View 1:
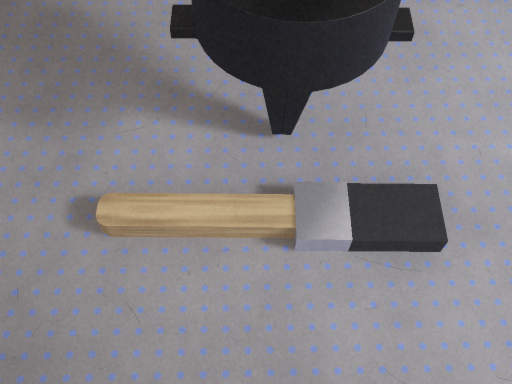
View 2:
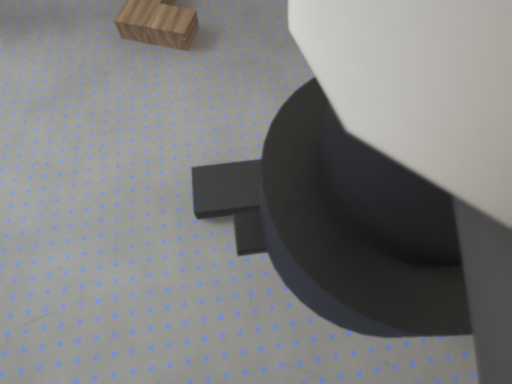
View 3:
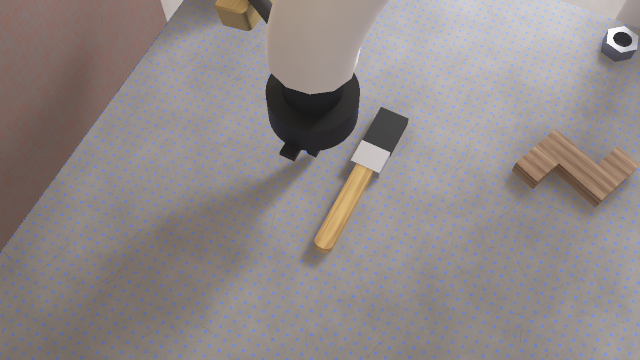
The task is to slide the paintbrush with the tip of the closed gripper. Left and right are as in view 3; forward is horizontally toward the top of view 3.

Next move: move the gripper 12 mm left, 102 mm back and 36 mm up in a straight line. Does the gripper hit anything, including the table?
No.
